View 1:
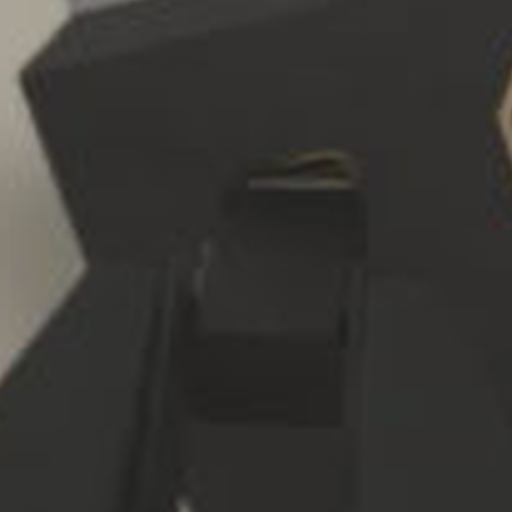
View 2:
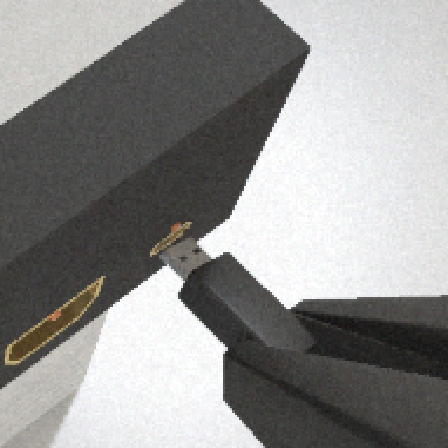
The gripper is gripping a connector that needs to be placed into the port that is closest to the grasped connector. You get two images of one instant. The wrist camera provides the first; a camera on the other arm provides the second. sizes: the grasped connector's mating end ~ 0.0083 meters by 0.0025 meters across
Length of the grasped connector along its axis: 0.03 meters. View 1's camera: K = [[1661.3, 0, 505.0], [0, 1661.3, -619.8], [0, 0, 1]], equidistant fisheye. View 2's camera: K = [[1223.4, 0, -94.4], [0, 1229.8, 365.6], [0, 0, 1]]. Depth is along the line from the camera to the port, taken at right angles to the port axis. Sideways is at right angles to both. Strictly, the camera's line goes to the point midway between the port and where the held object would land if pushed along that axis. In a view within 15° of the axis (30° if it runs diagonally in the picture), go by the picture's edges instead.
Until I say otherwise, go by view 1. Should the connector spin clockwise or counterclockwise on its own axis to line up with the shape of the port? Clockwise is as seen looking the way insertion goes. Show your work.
Across its leading end, its midline runs from (251, 190) to (353, 192)
Matched to the port, that would run from (254, 202) to (351, 179)
So it's rolled about 16° clockwise
Answer: Counterclockwise
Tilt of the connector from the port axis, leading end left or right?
Left
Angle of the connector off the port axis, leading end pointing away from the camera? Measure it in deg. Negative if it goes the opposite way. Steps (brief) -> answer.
Leading end at (302, 191)
20 mm back along its center line: (280, 309)
If it were straight, that would be at (269, 297)
The difference has a component of 8.6 px farther from the camera
At about 12.26 px/mm, that's 8.6 / 12.26 = 0.7 mm
Its rear end leans asin(0.7 / 20) = 2° that way, so its leading end points closer to the camera
Answer: -2
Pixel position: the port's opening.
(296, 182)
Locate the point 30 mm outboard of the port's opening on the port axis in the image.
(241, 349)
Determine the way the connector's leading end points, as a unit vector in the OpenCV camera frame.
[-0.04, 0.05, 1.00]
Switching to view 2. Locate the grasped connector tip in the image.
(175, 246)
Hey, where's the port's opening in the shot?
(170, 238)
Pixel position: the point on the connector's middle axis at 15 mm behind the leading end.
(232, 304)
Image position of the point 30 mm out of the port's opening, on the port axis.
(288, 357)
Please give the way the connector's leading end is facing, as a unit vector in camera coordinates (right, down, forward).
[-0.60, -0.71, 0.37]
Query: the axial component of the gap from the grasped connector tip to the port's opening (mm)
1.9
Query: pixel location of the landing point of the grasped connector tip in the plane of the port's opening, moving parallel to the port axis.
(168, 239)
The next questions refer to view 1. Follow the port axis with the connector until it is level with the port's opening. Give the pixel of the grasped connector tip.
(305, 182)
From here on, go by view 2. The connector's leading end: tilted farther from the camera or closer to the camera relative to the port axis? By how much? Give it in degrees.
3 degrees farther
